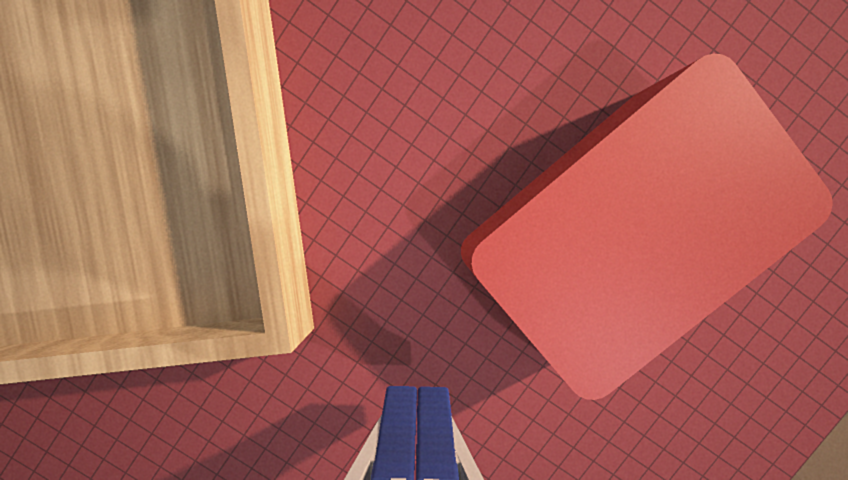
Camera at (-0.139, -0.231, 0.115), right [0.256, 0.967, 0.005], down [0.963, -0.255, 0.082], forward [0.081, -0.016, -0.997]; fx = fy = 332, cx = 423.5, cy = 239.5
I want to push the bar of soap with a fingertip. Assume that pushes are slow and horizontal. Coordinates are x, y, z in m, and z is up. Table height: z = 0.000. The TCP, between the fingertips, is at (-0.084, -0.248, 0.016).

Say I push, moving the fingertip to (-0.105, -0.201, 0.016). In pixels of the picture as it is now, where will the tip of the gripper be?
(546, 294)

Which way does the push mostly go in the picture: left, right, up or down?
right

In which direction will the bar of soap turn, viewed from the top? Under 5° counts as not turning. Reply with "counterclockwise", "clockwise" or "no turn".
no turn

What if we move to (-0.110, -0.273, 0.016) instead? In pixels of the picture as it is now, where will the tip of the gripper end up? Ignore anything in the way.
(315, 339)

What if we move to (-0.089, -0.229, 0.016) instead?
(470, 367)

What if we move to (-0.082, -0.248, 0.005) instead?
(418, 384)
